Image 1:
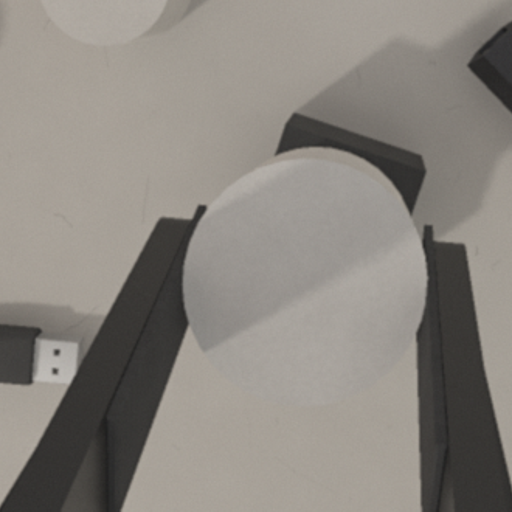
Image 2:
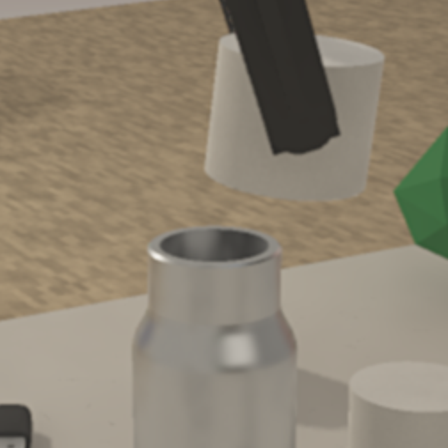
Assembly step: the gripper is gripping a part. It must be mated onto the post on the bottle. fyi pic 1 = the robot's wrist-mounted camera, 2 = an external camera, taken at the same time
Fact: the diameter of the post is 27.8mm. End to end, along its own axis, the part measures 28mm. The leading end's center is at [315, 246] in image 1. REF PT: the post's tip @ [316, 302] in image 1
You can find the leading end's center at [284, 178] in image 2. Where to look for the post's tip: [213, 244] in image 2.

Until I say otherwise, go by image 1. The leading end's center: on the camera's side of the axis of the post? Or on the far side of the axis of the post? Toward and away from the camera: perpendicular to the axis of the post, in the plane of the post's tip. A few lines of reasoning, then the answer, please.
Image 1: leading end at [315, 246], post at [316, 302]
Image 2: leading end at [284, 178], post at [213, 244]
Let g be the gap along the axis, d the offset away from image 1's camera, and s the offset to the right in image 1
s ≈ -2.0 mm
In image 1 it looks -8.7 mm out along the axis: 0.34 g + 0.94 d + 0.02 s = -8.7
In image 2 it looks 14.0 mm out along the axis: 0.95 g + 0.01 d - 0.31 s = 14.0
Solving: g = 14.2 mm, d = -14.4 mm
Final answer: camera's side

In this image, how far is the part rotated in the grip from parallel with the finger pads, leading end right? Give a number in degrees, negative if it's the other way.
0
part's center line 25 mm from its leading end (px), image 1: [306, 277]
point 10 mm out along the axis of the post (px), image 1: [312, 322]
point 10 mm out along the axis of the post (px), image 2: [213, 199]
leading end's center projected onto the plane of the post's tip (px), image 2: [283, 242]
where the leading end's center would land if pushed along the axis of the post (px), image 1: [320, 224]
